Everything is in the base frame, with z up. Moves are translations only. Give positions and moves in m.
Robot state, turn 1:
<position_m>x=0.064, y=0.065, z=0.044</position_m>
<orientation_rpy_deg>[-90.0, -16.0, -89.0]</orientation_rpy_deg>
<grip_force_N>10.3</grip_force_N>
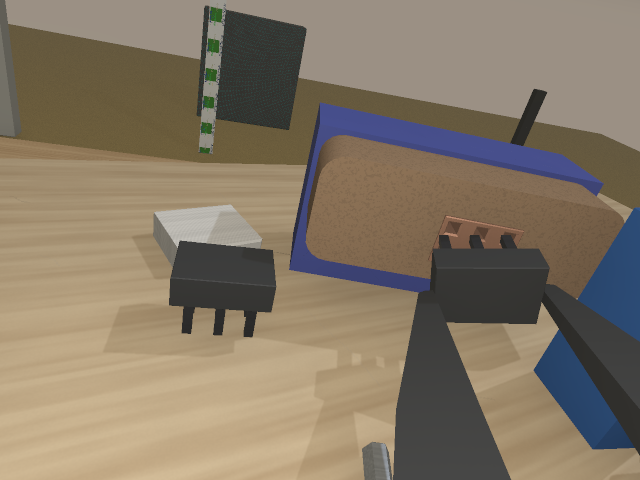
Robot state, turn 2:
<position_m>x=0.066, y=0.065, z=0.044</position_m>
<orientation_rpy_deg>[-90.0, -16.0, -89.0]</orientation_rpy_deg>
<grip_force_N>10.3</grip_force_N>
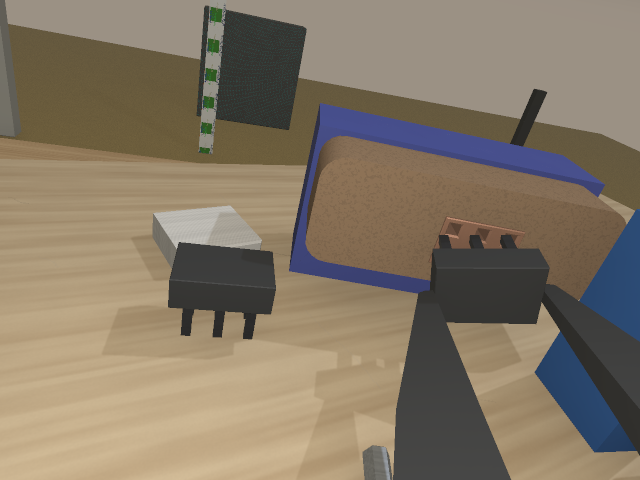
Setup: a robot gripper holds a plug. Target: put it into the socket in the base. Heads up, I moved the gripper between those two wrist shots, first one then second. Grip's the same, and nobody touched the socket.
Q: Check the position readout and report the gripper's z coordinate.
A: 0.044

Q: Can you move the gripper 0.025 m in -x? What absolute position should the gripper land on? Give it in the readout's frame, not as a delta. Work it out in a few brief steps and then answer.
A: Now at x=0.066, y=0.065, z=0.044
Move by x=-0.025, y=0.000, z=0.000
x: 0.066 - 0.025 = 0.041
y: 0.065 + 0.000 = 0.065
z: 0.044 + 0.000 = 0.044
=> x=0.041, y=0.065, z=0.044

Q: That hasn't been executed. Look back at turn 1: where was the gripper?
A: x=0.064, y=0.065, z=0.044
